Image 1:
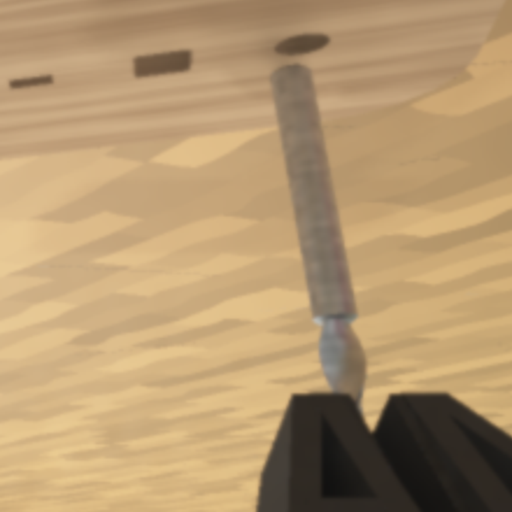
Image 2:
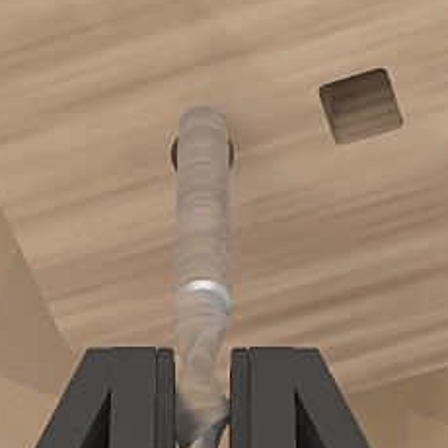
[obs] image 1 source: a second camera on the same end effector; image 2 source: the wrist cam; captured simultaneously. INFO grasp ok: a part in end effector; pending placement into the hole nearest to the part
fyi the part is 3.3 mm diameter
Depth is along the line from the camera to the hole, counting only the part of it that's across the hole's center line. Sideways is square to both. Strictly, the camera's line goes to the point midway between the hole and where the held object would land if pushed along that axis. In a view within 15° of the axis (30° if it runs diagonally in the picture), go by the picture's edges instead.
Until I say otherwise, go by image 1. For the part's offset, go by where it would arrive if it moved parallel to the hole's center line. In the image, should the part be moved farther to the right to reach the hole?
Yes
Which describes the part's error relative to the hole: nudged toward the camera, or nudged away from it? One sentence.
It's nudged away from the camera.
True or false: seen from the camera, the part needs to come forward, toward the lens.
True
